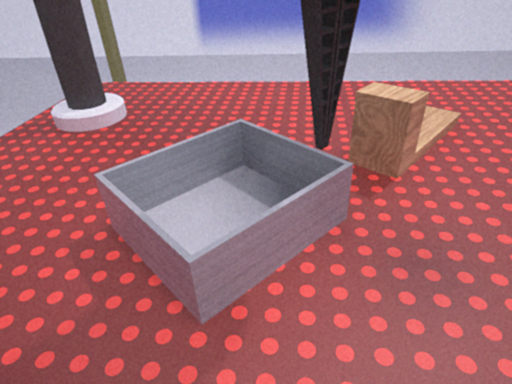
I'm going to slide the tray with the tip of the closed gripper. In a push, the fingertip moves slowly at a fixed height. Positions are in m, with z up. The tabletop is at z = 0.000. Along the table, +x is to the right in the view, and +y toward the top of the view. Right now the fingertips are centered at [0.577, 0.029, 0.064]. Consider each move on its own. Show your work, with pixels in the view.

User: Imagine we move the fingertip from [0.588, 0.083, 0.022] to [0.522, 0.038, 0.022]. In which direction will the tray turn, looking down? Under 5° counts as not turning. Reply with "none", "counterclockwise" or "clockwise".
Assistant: Center of mass: [226, 205]
Path: [321, 162] to [243, 195]
Looking along the push, its line passes 0.003 m left of the center of mass.
That leaves almost no lever to turn it.
Answer: none

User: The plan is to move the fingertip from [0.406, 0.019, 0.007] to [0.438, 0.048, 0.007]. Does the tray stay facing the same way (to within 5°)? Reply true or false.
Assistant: Center of mass: [226, 205]
Path: [88, 231] to [142, 207]
Looking along the push, its line passes 0.060 m left of the center of mass.
Pushing on the left turns it clockwise.
Answer: false

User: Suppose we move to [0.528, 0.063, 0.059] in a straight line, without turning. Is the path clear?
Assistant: Path of the gripper's tip: [322, 147] to [249, 135]
Height above the table: 0.064 m to 0.059 m
Nothing is in the way.
Answer: Yes.
